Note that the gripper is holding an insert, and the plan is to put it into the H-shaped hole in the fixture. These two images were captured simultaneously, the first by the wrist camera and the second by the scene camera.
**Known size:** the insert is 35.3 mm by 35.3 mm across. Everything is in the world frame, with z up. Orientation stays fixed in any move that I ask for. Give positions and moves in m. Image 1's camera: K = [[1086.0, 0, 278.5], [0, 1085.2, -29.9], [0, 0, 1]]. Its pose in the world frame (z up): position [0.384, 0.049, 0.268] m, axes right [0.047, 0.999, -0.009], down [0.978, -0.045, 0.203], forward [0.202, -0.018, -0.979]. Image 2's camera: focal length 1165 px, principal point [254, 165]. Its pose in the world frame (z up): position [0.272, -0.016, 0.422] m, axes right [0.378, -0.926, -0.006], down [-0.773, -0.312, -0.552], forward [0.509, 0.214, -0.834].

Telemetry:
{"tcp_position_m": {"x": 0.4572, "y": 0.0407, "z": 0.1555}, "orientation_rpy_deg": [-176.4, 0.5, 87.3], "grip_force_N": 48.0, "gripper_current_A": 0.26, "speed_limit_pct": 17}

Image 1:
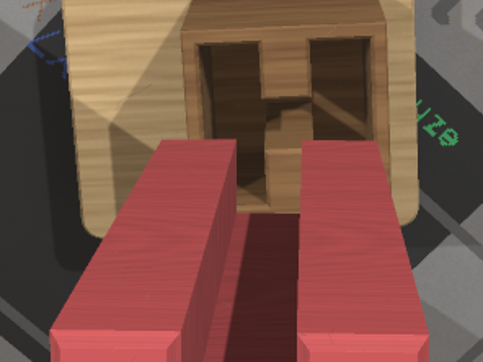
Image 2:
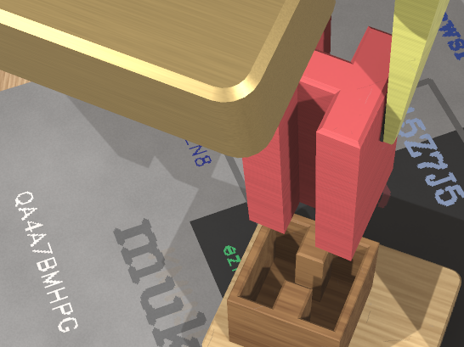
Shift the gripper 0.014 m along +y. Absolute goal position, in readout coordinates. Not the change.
{"x": 0.4572, "y": 0.0547, "z": 0.1555}

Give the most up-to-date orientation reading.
[-176.4, 0.5, 87.3]
